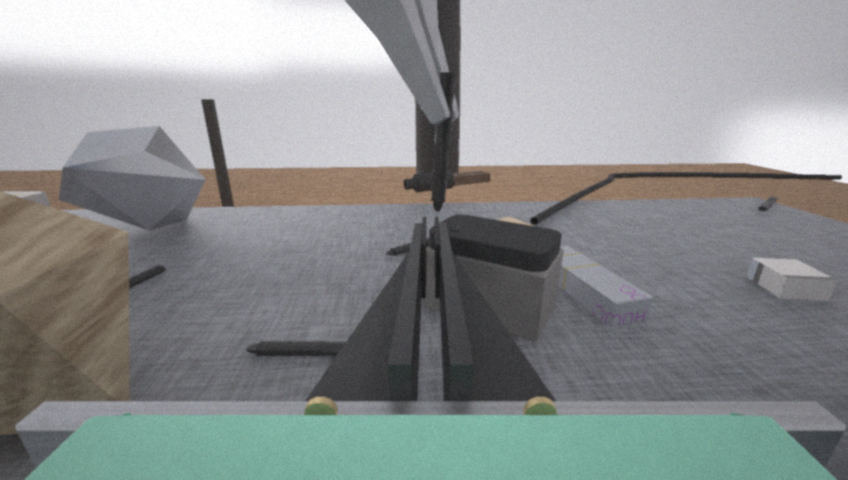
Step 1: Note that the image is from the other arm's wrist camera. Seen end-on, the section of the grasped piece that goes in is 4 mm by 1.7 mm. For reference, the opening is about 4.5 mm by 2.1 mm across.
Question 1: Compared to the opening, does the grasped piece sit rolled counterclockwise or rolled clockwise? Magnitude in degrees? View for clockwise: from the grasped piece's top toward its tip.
Hard to tell from this view: probably between 46° clockwise and 5° counterclockwise. A closer look or another angle would help.
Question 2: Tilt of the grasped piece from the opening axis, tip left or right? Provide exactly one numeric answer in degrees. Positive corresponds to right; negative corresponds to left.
-3
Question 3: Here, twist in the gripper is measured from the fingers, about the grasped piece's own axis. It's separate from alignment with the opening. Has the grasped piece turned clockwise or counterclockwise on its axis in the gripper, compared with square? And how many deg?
Unclear from this view: somewhere between 12° clockwise and 39° counterclockwise. I'd look again from closer, or from another side.
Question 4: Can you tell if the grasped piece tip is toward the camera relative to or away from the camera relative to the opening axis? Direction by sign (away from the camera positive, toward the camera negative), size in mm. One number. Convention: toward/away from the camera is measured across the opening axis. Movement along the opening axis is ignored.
4
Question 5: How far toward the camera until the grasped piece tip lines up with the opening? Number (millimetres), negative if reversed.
4
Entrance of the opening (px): [454, 231]
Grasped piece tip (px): [437, 211]
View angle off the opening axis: 70°
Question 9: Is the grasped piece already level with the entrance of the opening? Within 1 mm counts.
No
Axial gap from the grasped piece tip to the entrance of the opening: 8 mm
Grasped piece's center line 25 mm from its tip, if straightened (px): [437, 153]
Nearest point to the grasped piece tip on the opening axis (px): [454, 214]
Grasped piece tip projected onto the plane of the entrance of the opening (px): [437, 228]
